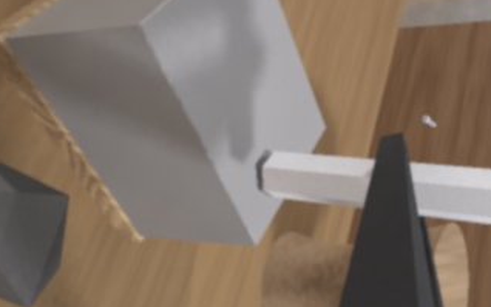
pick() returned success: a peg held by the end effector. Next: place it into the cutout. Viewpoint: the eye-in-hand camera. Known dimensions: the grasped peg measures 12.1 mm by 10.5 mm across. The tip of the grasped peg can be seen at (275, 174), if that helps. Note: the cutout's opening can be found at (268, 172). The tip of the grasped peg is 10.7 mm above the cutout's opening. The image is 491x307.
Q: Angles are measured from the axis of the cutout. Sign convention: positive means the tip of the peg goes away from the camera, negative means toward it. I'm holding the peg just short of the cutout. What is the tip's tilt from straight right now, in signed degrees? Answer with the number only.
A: 2
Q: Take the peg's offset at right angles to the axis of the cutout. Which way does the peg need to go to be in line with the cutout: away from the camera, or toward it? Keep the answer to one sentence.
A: It needs to go away from the camera.
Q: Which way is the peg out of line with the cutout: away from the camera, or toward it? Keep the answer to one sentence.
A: It is out of line toward the camera.
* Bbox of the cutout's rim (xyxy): [256, 149, 280, 195]
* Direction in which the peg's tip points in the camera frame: [-0.89, -0.07, 0.45]
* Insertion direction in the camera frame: [-0.91, -0.01, 0.41]
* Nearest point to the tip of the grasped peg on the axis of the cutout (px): (301, 173)
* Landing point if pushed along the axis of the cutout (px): (240, 173)
